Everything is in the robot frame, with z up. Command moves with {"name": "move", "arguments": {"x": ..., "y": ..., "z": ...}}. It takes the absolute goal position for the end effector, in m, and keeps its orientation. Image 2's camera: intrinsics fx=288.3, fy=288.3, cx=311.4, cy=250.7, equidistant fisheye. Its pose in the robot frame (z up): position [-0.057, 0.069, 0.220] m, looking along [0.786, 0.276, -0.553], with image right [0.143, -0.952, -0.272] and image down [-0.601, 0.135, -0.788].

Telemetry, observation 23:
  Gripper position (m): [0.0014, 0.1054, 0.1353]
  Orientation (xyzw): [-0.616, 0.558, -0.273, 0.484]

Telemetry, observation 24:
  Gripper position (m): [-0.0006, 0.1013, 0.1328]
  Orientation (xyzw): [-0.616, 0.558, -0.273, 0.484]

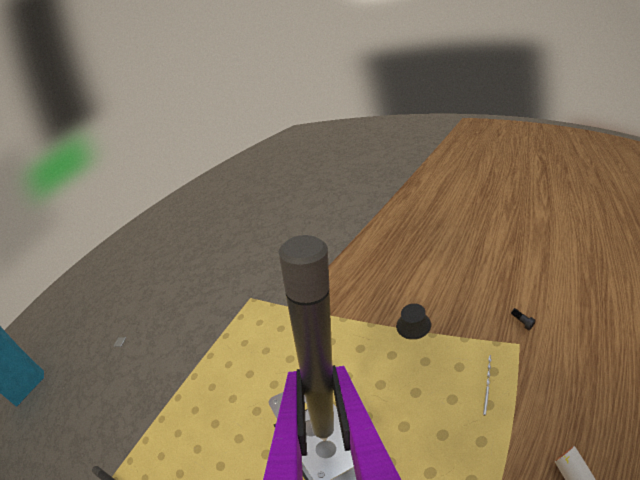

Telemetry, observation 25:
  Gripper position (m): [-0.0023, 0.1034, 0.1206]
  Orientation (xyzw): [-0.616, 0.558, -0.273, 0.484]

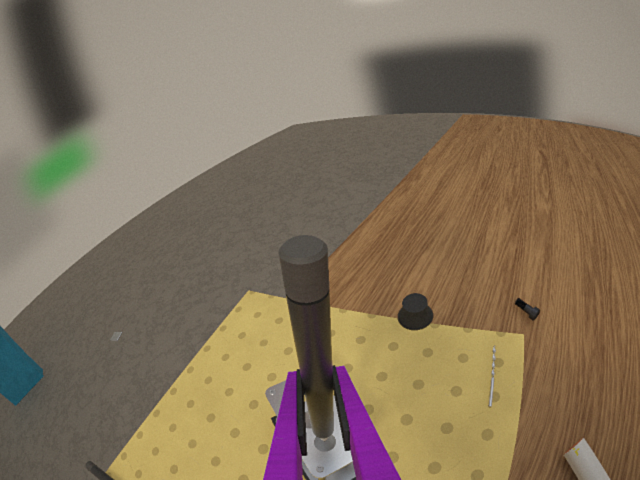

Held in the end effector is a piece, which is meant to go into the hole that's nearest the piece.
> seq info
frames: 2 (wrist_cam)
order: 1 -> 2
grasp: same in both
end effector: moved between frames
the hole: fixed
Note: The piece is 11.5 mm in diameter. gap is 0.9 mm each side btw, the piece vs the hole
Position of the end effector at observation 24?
[-0.0006, 0.1013, 0.1328]
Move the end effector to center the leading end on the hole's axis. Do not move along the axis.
{"name": "move", "arguments": {"x": -0.0021, "y": 0.1033, "z": 0.1205}}
